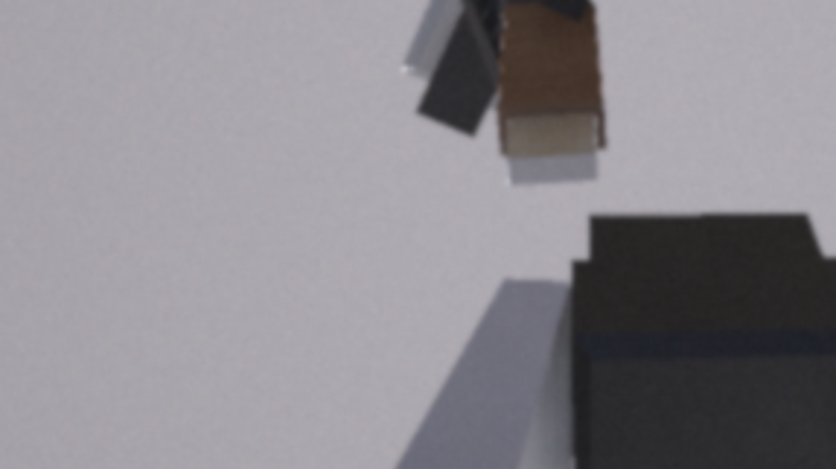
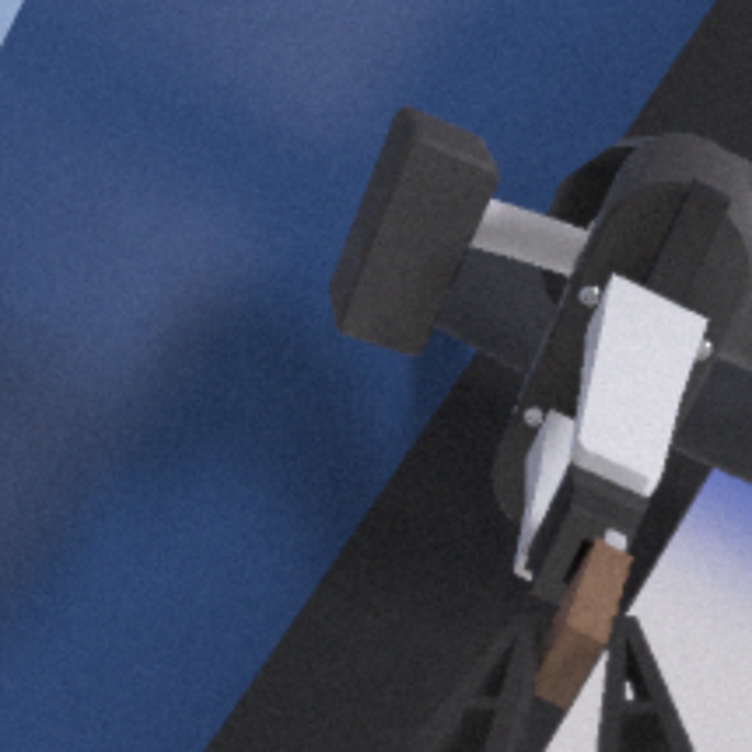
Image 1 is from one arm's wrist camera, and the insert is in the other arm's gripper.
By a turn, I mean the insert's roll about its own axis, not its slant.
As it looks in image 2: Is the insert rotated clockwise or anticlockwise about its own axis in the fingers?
clockwise

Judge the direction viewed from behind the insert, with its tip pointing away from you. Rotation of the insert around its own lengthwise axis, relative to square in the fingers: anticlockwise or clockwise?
clockwise

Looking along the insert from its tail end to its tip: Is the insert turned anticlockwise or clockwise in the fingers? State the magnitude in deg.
clockwise, 29°

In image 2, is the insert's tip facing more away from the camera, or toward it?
away

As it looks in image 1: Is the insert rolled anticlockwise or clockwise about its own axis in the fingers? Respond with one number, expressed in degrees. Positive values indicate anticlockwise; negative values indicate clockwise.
29
